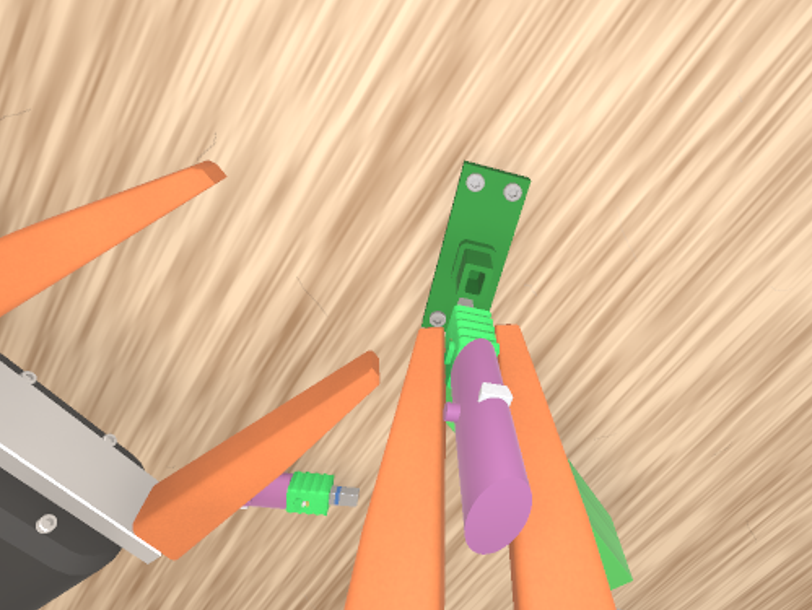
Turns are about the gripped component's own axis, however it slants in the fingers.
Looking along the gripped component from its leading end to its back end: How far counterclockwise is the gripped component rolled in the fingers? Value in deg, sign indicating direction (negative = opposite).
18
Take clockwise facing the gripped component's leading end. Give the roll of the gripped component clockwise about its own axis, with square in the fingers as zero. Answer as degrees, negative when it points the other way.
-18
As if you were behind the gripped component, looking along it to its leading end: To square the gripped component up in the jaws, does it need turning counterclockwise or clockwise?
Counterclockwise
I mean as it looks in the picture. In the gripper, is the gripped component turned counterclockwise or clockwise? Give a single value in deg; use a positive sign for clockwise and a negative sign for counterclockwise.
18
